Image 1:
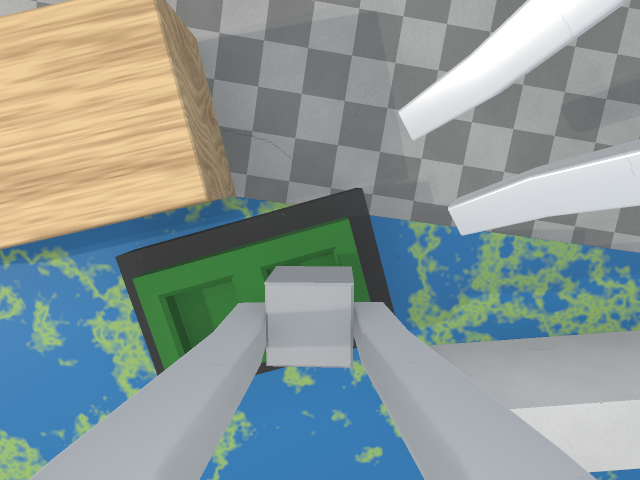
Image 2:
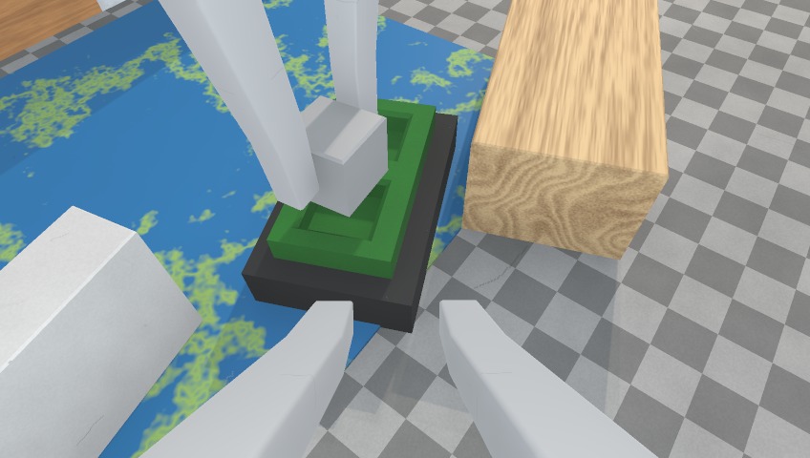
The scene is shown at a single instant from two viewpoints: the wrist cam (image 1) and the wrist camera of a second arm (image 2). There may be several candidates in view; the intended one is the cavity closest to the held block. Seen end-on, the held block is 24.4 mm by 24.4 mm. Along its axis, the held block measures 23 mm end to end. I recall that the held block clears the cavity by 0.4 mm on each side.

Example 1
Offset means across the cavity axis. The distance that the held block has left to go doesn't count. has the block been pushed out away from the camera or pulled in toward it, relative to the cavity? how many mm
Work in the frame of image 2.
pulled in toward the camera, 2 mm

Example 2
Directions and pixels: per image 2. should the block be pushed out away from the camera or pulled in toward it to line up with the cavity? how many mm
pushed out away from the camera, 2 mm

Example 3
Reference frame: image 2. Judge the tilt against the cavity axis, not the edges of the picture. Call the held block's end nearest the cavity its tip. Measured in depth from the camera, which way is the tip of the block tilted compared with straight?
Toward the camera

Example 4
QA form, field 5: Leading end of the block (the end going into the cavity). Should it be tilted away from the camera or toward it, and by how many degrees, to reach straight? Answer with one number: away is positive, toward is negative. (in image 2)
3°

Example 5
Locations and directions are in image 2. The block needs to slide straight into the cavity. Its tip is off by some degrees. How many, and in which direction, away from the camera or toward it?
3 degrees, toward the camera.

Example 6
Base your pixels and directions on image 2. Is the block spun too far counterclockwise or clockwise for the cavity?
Clockwise

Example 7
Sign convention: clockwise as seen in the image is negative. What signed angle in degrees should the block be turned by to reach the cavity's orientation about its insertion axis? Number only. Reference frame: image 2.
15

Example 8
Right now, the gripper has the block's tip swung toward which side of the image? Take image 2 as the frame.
Left

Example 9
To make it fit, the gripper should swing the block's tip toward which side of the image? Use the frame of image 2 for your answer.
Right

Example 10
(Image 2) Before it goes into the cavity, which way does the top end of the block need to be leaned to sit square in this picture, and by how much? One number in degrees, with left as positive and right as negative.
2°
